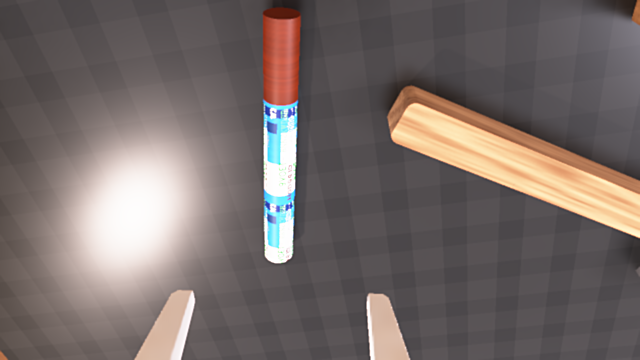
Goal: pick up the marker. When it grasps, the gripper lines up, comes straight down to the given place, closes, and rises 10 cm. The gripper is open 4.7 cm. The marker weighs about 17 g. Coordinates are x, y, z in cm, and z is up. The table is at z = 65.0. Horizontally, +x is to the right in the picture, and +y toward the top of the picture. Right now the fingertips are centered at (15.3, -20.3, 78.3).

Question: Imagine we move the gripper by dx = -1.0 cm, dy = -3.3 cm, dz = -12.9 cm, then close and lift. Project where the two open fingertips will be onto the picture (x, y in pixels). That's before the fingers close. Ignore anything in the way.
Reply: (235, 148) and (327, 149)

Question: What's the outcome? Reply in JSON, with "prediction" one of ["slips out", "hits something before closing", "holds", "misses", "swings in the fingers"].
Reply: {"prediction": "holds"}

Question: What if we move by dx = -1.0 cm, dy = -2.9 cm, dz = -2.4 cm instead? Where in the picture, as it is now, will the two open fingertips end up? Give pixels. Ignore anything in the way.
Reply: (192, 300) and (330, 303)

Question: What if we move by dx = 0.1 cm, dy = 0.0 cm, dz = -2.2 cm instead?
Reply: (213, 241) and (367, 244)
